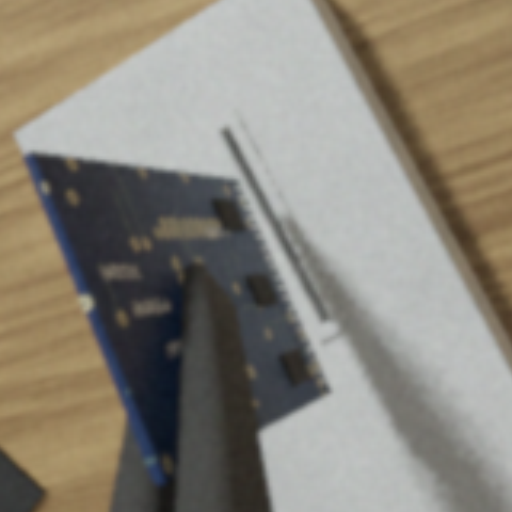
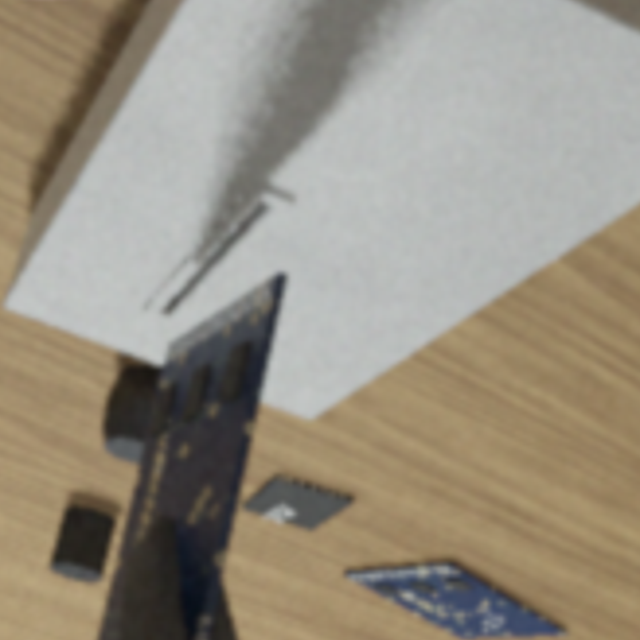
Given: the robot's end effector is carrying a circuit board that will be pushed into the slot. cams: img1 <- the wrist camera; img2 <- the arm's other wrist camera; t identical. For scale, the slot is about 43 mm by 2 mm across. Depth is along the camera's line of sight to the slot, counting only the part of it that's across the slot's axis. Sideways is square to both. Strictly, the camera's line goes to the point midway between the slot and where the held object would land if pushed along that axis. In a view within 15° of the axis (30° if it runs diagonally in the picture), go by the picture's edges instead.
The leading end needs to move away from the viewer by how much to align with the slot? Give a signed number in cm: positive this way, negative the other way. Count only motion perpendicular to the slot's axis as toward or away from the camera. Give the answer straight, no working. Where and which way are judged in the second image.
+1.0
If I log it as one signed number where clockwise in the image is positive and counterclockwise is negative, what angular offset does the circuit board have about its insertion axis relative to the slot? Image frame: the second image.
2°
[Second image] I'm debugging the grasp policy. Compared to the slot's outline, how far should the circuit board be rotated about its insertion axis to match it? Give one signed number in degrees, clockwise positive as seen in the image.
-2°
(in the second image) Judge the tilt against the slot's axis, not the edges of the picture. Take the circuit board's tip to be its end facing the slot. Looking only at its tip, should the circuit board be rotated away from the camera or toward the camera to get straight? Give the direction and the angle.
Away from the camera, 8°
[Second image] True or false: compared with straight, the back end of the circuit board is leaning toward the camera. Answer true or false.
false
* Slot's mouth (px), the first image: (275,225)
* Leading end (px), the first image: (281,285)
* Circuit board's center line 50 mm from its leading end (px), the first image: (159,303)
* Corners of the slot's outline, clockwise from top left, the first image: (220,132), (228,127), (331,321), (322,325)
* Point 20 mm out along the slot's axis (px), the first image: (247,236)
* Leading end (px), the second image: (222,311)
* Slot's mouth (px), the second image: (210,265)
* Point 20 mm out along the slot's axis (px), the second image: (186,368)
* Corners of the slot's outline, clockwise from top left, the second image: (260,202), (271,207), (169,316), (160,312)
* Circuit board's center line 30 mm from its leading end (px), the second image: (180,494)
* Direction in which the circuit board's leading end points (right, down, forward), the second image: [0.23, -0.94, 0.26]
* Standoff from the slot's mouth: 1.4 cm
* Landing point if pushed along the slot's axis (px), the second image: (239,238)
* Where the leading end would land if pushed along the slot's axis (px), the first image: (298,274)
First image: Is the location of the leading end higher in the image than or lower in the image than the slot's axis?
Lower
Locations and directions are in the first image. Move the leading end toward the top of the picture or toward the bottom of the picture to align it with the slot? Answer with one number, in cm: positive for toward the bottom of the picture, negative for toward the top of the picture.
-1.1
